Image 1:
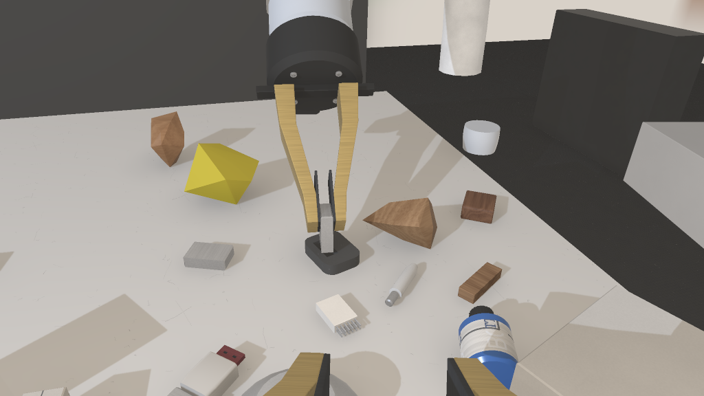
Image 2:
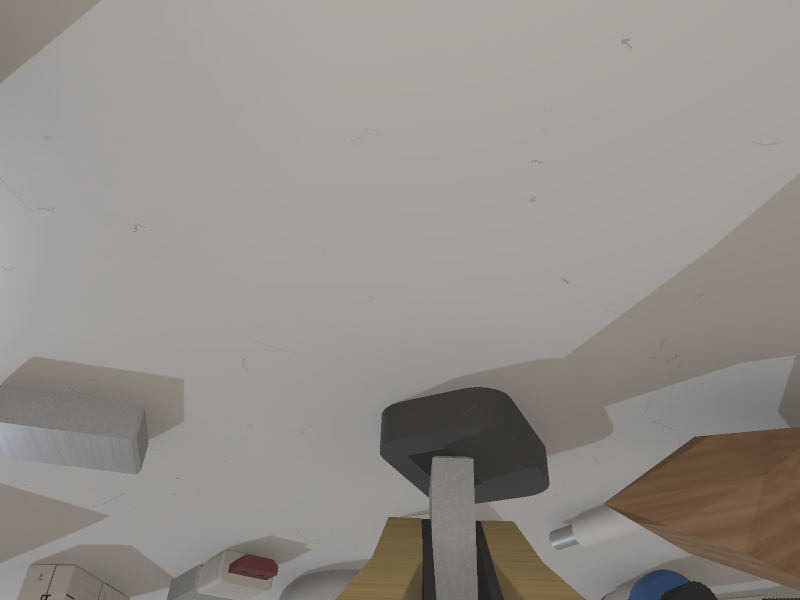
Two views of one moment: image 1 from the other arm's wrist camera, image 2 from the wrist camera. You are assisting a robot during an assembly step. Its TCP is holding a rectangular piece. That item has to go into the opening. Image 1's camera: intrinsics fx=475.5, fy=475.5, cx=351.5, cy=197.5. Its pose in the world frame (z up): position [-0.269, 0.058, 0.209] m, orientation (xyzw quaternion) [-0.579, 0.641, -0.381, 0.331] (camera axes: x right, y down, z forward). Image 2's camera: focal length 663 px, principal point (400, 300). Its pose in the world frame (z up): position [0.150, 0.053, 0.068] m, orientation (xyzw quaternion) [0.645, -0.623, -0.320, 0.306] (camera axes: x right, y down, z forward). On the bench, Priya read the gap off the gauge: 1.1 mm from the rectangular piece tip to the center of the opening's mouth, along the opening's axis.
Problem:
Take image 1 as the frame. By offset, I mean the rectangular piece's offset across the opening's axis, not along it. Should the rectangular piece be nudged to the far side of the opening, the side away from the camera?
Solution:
No

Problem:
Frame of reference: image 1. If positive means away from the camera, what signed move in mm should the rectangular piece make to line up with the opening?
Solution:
-1 mm

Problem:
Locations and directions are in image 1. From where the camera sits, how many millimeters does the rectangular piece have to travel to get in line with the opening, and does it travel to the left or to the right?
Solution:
1 mm, to the left

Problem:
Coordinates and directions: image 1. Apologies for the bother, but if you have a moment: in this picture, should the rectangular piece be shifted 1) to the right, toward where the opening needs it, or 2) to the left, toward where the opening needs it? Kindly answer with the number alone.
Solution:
2

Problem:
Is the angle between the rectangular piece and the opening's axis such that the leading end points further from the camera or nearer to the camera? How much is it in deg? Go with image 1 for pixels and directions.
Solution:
0 degrees

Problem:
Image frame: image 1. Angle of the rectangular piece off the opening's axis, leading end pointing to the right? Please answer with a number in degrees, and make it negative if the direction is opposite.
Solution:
0

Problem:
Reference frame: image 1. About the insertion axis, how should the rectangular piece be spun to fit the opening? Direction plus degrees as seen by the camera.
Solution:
CCW 26°

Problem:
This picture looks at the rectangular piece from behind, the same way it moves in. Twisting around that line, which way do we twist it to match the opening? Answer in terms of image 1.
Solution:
Counterclockwise.
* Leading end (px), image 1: (326, 245)
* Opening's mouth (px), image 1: (325, 247)
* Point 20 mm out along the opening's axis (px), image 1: (325, 224)
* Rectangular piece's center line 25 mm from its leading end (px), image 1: (325, 216)
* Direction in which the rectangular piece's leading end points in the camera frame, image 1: [-0.01, 0.87, 0.49]
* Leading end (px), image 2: (449, 473)
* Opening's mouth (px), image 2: (446, 470)
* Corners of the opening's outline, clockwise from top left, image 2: (406, 455), (448, 448), (483, 484), (444, 490)
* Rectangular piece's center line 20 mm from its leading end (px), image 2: (451, 568)
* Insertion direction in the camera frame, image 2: [0.03, -0.79, 0.61]
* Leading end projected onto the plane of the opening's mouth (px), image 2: (449, 468)
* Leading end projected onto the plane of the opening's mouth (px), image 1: (326, 246)
